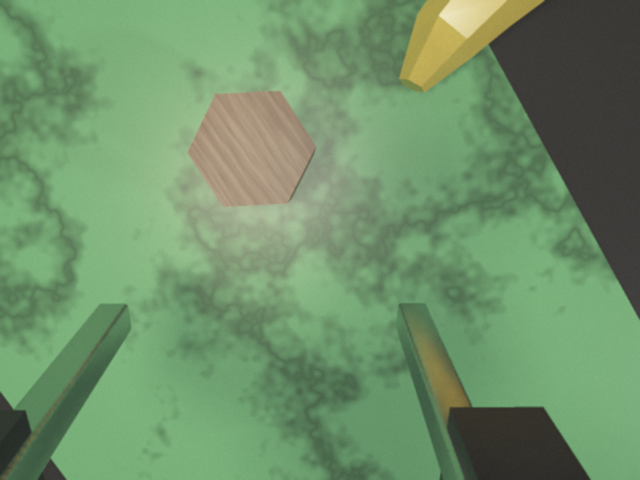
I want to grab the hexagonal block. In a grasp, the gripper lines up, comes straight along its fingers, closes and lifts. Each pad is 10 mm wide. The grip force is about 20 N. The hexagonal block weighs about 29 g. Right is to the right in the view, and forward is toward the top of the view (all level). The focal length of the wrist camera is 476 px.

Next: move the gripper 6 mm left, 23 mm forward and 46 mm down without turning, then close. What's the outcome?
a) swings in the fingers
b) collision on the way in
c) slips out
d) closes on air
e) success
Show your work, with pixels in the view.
Open fingertips: (155, 227) and (361, 228)
Their height above the table: 9 mm
Way in: clear.
Between the pads: nothing. They close 6 mm to the side of it.
Answer: d

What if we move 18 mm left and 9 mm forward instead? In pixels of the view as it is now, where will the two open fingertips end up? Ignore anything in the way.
(70, 287) and (338, 287)

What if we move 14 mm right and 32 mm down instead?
(201, 291) and (418, 291)
